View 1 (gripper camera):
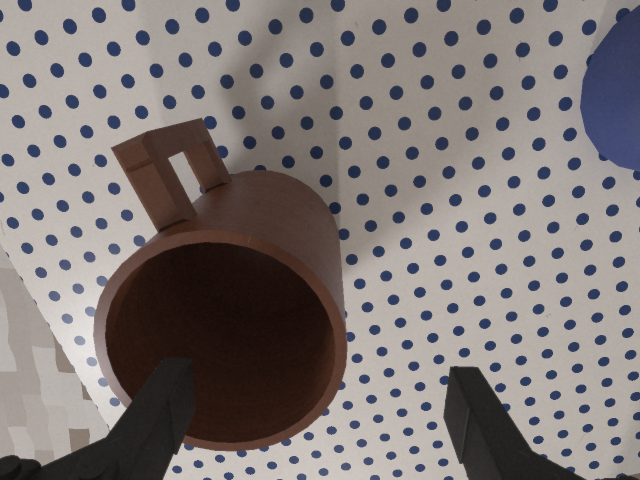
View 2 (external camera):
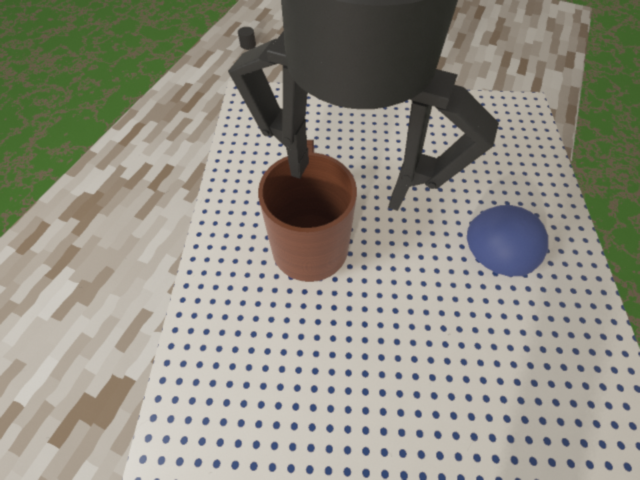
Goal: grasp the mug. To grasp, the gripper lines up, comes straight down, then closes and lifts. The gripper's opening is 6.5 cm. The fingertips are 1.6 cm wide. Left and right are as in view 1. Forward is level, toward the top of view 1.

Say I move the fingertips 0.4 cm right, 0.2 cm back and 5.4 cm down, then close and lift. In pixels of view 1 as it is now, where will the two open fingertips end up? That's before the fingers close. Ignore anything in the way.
[247, 299] and [421, 304]

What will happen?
It's held firmly, and lifts cleanly.

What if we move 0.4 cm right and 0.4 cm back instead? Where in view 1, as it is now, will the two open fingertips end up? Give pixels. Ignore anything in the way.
[211, 396] and [461, 404]

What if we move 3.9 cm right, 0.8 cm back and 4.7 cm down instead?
[339, 323] and [520, 328]

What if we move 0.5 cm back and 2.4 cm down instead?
[217, 348] and [425, 354]

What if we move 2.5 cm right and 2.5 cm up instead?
[281, 460] and [599, 471]

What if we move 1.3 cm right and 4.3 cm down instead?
[266, 306] and [453, 312]

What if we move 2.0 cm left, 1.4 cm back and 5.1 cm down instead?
[181, 330] and [354, 336]
